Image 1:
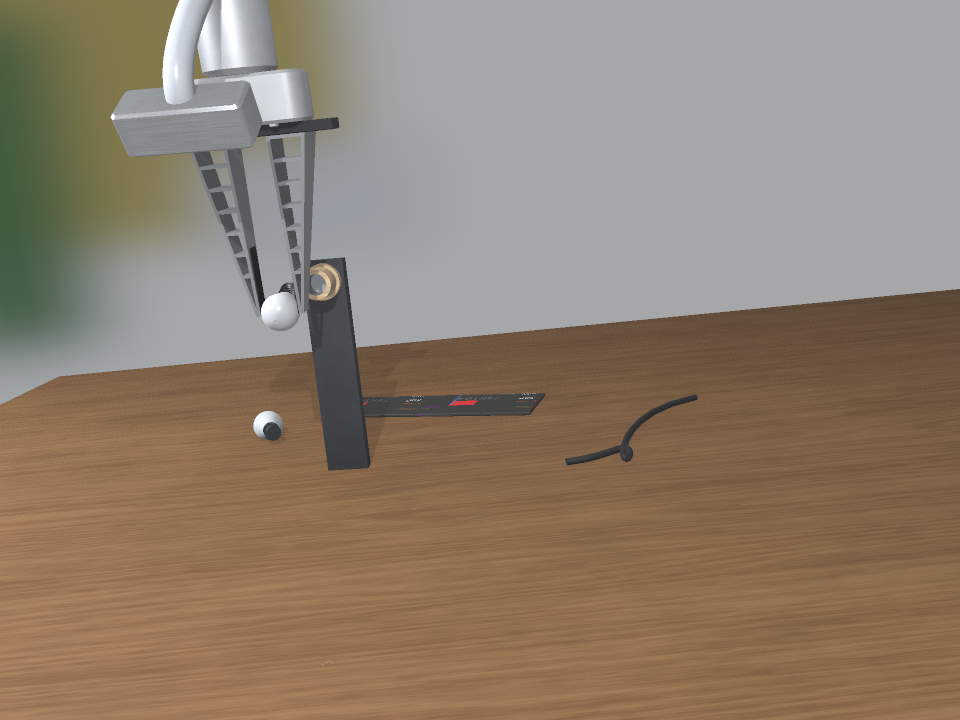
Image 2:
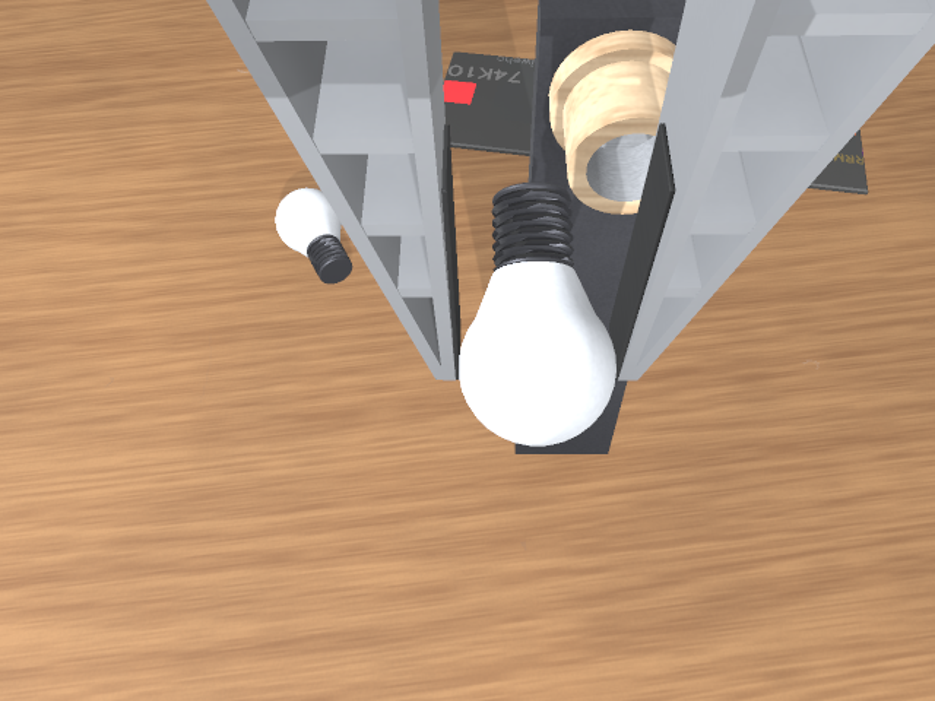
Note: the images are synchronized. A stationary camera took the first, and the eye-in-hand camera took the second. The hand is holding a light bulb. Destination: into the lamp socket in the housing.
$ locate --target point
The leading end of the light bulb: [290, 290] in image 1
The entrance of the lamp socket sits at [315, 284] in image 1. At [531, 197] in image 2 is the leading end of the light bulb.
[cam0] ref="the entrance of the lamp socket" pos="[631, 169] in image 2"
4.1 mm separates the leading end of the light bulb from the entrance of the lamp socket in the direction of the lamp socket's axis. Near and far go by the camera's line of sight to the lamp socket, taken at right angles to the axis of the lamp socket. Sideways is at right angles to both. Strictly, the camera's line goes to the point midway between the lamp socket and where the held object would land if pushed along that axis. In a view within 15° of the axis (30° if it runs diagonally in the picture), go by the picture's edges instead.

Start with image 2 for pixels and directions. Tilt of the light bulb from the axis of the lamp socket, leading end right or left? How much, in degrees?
Right, 3 deg
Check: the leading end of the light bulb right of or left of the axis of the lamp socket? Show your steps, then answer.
Leading end at [531, 197], lamp socket at [631, 169]
Gap along the axis ≈ 4.1 mm
Pushed straight in, it lands at [530, 178]
Its miss has a component of 101.2 px left
Scale that way ≈ 6.75 px/mm
Offset = 101.2 / 6.75 = 15.0 mm
So: Left
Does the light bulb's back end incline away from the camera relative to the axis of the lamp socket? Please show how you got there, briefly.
If it were straight, the light bulb would be seen about 44° from end-on
It's seen about 67° from end-on
Its back end leans 67 - 44 = 23° away from the camera, so its leading end points toward the camera
So: Yes
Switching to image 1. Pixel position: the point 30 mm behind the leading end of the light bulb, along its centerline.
[278, 316]
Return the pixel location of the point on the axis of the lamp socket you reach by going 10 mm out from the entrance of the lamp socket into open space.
[310, 287]
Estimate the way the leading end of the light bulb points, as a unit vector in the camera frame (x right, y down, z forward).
[0.04, -0.57, 0.82]
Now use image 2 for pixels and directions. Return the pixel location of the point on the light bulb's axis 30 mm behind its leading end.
[537, 397]
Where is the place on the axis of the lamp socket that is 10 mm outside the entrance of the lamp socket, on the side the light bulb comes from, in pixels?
[638, 217]
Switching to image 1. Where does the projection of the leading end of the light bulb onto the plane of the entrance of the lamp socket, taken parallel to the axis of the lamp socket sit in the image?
[292, 289]
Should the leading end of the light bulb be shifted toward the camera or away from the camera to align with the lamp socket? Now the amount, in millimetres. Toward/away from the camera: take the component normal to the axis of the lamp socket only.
Toward, 14.7 mm
